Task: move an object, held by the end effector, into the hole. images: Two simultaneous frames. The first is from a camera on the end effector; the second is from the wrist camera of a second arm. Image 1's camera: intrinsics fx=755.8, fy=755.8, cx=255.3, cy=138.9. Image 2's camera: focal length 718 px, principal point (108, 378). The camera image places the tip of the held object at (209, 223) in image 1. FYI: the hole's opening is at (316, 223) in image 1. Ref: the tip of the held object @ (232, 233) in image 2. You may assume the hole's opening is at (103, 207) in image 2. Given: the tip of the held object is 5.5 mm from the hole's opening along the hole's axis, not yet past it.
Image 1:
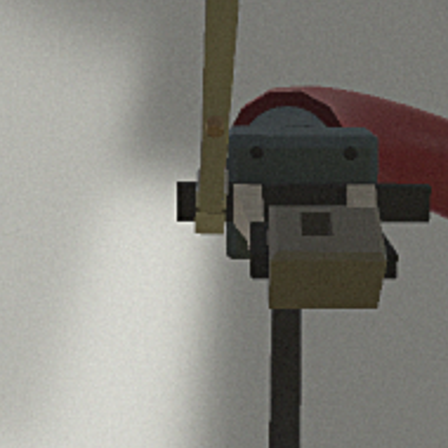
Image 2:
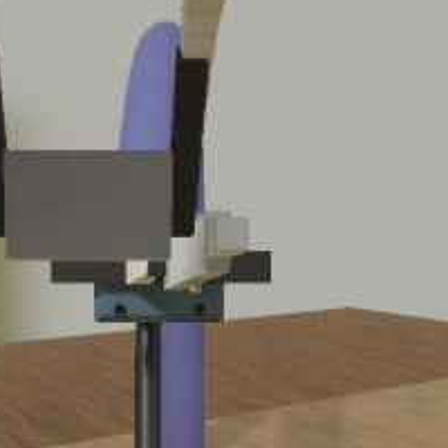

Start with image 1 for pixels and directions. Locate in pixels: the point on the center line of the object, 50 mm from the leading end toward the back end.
(218, 72)
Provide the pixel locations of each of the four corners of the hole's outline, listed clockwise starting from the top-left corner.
(300, 212), (330, 212), (333, 235), (301, 235)
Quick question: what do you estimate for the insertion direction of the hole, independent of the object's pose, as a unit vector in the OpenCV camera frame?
[-0.02, 0.75, 0.67]
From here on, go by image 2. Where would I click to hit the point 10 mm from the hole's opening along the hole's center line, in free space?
(103, 211)
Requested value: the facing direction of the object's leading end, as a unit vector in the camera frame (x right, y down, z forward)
[0.06, 0.07, -1.00]
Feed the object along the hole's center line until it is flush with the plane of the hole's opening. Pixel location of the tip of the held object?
(236, 232)
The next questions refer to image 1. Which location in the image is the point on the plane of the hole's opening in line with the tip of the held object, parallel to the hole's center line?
(210, 237)
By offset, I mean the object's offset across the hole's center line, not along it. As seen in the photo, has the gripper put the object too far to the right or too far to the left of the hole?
It has put it too far to the left.
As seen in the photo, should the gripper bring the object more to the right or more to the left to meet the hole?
It should bring it more to the right.
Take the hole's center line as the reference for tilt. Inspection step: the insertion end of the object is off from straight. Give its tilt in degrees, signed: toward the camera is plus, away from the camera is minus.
-3.8°
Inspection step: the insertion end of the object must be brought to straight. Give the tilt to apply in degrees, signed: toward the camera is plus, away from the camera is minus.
3.8°
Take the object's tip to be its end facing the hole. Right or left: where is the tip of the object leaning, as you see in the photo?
left
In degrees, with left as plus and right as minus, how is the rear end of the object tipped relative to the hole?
-3.7°
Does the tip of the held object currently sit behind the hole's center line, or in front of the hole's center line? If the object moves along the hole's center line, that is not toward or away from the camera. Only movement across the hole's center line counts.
in front
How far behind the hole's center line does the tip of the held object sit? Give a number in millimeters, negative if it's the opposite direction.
-6.2
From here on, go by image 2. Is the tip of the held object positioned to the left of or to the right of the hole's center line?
right
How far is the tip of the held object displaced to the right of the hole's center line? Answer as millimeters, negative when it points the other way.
27.6
